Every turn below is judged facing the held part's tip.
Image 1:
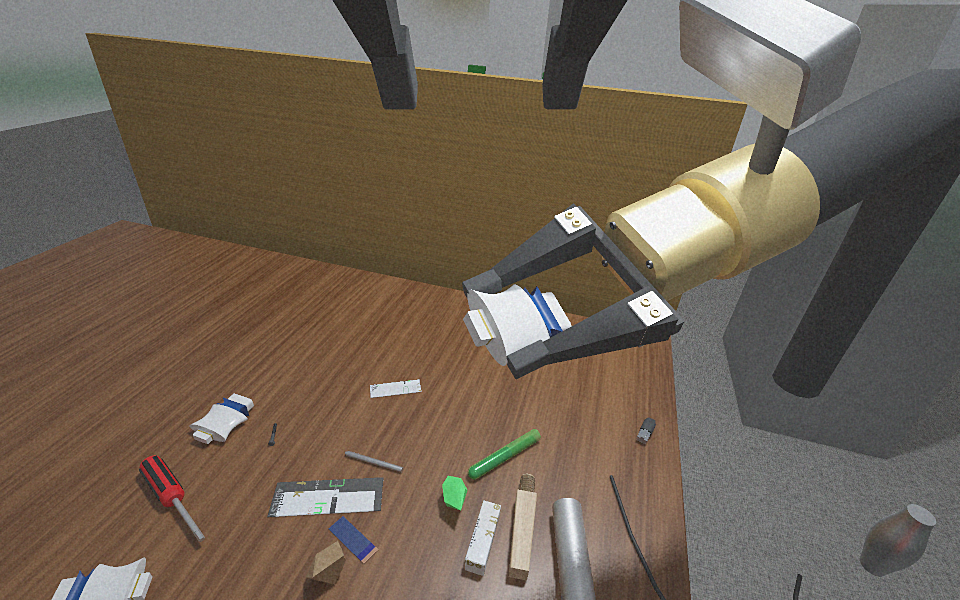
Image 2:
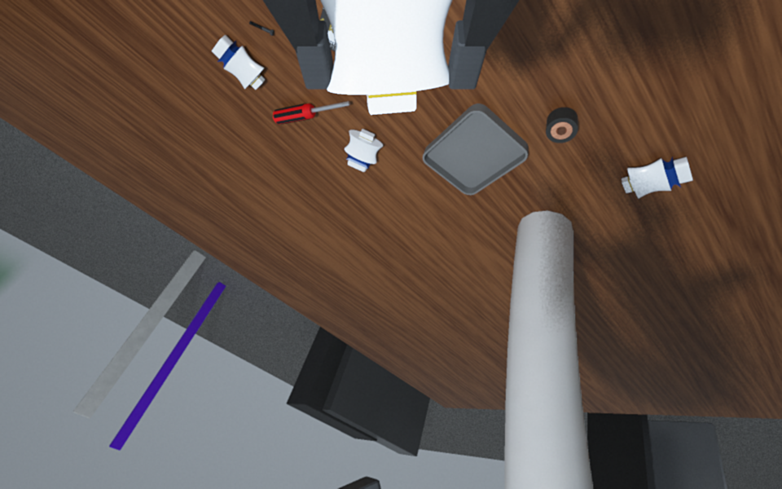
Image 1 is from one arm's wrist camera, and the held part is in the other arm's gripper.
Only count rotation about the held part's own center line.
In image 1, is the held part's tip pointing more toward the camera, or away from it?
toward
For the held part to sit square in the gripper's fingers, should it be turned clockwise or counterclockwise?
counterclockwise
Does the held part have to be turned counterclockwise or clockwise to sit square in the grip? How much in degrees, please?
8° counterclockwise
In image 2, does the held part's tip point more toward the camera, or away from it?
away
